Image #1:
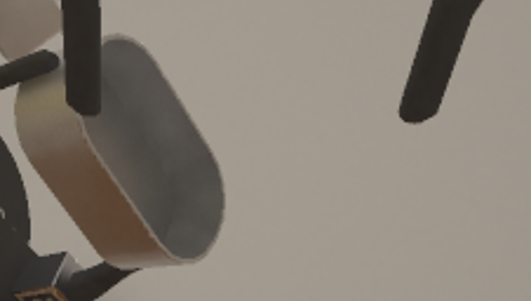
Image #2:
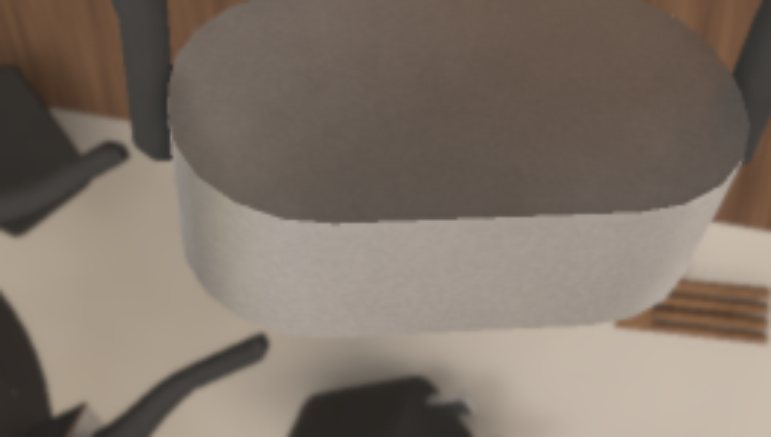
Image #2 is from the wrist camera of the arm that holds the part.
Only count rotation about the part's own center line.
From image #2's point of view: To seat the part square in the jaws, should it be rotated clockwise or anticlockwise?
clockwise

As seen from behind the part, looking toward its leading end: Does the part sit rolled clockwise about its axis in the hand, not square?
no

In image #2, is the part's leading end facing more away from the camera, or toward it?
away
